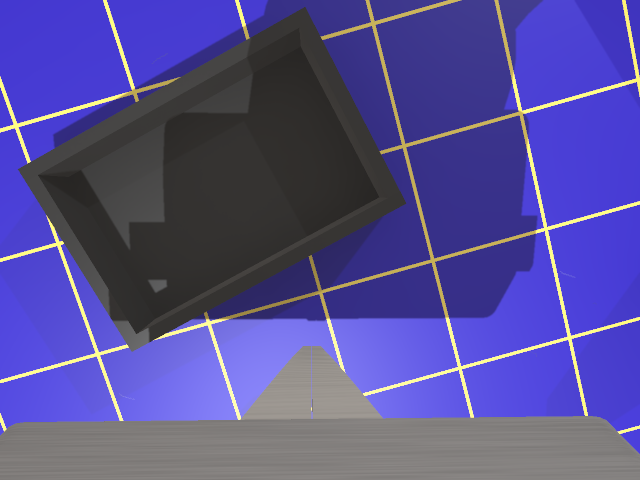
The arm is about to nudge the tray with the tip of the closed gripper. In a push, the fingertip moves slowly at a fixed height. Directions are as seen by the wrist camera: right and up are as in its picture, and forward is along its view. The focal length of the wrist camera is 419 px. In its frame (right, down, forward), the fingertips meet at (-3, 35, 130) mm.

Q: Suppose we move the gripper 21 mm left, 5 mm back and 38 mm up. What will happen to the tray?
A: It slides along with almost no turn.

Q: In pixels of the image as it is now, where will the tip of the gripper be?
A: (240, 228)

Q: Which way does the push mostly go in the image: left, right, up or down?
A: up
